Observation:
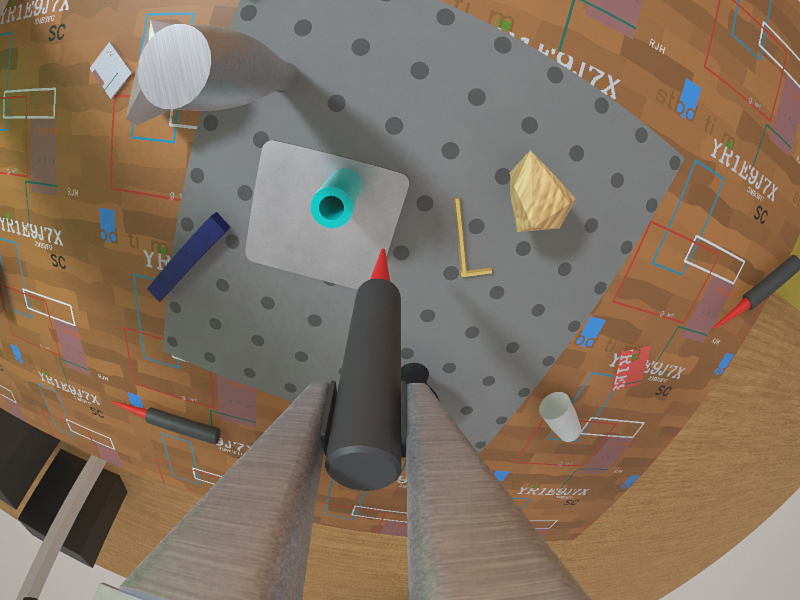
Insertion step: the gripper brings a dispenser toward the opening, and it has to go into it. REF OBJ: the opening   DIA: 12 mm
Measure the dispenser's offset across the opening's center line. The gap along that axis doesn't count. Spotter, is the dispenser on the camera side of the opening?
No
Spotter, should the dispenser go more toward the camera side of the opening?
Yes
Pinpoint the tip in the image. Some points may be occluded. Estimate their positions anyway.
[383, 250]
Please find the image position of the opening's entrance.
[331, 208]
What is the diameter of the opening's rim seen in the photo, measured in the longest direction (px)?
25
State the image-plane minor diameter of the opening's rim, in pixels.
24
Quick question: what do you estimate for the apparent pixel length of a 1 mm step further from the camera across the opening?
2.0
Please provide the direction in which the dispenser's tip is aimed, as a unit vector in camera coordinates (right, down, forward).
[0.00, -0.49, 0.87]
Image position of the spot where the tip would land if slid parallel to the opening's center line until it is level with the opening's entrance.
[383, 244]
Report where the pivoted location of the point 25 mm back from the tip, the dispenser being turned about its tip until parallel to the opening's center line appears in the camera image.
[380, 273]
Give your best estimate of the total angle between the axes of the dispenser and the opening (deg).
0
